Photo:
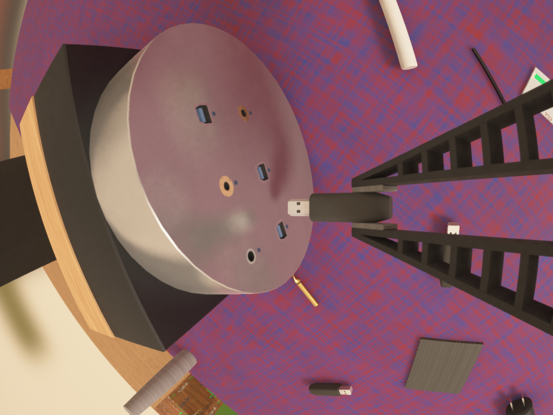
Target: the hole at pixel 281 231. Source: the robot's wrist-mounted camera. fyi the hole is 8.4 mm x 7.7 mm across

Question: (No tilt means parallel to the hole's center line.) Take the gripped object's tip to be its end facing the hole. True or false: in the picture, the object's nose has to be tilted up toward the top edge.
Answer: False

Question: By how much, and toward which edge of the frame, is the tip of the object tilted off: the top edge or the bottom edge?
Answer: 11° toward the top edge

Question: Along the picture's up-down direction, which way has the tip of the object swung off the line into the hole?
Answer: Upward

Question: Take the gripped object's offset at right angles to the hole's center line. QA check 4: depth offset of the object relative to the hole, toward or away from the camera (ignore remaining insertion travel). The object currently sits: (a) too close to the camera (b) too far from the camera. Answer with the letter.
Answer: a

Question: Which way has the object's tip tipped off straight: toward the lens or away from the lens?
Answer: Away from the lens, by 3°.

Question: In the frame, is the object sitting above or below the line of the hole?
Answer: Above
